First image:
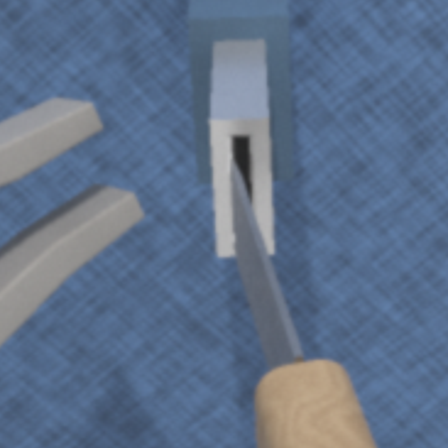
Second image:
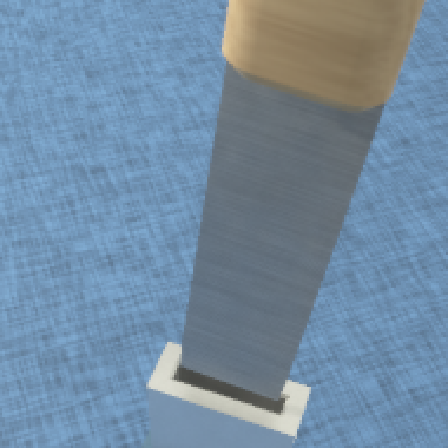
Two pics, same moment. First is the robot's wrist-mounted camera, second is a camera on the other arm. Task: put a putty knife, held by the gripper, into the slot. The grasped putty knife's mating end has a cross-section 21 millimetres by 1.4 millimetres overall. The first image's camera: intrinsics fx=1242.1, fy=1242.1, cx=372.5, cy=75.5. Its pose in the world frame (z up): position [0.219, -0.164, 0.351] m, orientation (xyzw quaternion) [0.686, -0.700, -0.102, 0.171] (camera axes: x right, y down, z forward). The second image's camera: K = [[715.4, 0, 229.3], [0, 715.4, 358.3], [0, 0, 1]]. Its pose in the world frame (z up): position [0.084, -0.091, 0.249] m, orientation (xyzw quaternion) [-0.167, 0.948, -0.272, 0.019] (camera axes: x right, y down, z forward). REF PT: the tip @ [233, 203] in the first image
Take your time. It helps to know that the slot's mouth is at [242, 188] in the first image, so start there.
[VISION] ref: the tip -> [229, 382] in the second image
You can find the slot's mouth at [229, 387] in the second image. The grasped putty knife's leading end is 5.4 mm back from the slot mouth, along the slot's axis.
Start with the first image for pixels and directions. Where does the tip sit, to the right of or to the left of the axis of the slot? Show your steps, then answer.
Tip at [233, 203], slot at [242, 188]
Gap along the axis ≈ 5.4 mm
Pushed straight in, it lands at [233, 190]
Its miss has a component of 9.1 px to the left
Scale that way ≈ 4.91 px/mm
Offset = 9.1 / 4.91 = 1.9 mm
=> left
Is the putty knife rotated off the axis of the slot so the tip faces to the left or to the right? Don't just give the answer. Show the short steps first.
Tip at [233, 203]
50 mm back along its center line: [282, 354]
If it were straight, that would be at [232, 347]
The difference has a component of 50.2 px to the right
At about 6.1 px/mm, that's 50.2 / 6.1 = 8.2 mm
Its back end leans asin(8.2 / 50) = 9° that way, so its tip points to the left
=> left
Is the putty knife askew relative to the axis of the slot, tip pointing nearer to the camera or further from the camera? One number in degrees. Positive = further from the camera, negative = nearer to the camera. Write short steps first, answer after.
Tip at [233, 203]
50 mm back along its center line: [282, 354]
If it were straight, that would be at [232, 347]
The difference has a component of 11.2 px further from the camera
At about 5.12 px/mm, that's 11.2 / 5.12 = 2.2 mm
Its back end leans asin(2.2 / 50) = 3° that way, so its tip points nearer to the camera
=> -3
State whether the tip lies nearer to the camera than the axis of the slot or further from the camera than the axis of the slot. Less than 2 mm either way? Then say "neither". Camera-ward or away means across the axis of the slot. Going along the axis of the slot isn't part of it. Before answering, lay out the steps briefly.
The first image: tip at [233, 203], slot at [242, 188]
The second image: tip at [229, 382], slot at [229, 387]
Let g be the gap along the axis, d the offset away from the first image's camera, and s the offset to the right in the first image
s ≈ -1.9 mm
In the first image it looks 2.8 mm out along the axis: 0.46 g + 0.89 d + 0.01 s = 2.8
In the second image it looks 1.0 mm out along the axis: 0.49 g - 0.24 d + 0.84 s = 1.0
Solving: g = 5.5 mm, d = 0.3 mm
=> neither
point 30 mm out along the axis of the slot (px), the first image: [243, 264]
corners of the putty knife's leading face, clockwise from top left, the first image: [229, 159], [233, 158], [237, 245], [233, 246]
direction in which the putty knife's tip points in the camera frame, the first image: [-0.26, -0.41, 0.87]
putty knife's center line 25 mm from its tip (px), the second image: [252, 292]
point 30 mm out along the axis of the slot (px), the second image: [238, 299]
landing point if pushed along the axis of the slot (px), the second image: [227, 395]
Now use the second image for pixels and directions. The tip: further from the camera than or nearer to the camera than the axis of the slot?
nearer
